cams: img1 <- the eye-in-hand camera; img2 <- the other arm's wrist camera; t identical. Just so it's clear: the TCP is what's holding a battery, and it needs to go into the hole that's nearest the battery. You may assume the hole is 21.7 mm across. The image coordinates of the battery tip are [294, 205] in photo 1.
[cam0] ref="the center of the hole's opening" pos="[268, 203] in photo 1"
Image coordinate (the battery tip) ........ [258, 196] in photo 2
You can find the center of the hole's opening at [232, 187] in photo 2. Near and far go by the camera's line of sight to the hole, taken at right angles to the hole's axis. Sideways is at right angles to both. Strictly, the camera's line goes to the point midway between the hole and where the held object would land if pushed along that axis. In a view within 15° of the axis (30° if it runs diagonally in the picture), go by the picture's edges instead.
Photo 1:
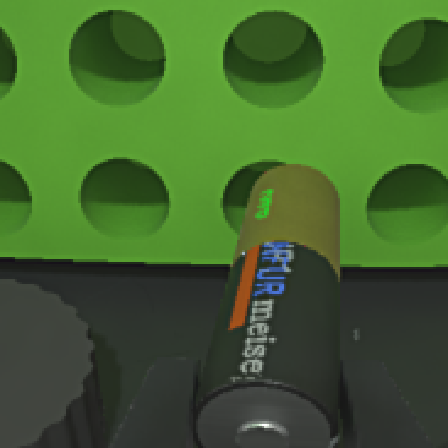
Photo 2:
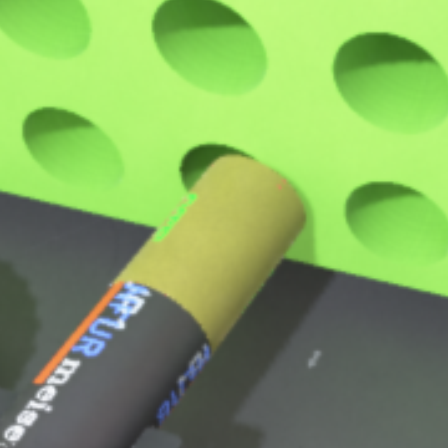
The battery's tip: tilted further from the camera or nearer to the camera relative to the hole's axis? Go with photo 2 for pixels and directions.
nearer
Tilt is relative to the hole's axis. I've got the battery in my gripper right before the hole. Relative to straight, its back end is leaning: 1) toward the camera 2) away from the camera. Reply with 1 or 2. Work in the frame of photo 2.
2
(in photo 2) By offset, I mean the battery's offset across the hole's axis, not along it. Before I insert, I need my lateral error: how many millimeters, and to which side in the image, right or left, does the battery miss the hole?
5.1 mm, right
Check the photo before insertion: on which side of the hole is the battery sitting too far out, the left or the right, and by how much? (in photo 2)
The right, 5.1 mm
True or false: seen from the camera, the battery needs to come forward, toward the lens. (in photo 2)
False
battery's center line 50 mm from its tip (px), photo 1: [276, 345]
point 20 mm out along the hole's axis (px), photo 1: [270, 246]
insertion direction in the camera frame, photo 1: [-0.01, -0.41, 0.91]
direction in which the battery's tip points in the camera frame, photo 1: [0.10, -0.44, 0.89]
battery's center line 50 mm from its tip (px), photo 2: [103, 394]
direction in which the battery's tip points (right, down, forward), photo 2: [0.38, -0.66, 0.65]
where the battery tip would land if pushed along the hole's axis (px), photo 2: [260, 192]
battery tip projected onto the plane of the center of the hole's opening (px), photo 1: [294, 202]
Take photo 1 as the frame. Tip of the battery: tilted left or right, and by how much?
Right by 7°
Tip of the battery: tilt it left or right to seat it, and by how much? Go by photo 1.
Left by 7°
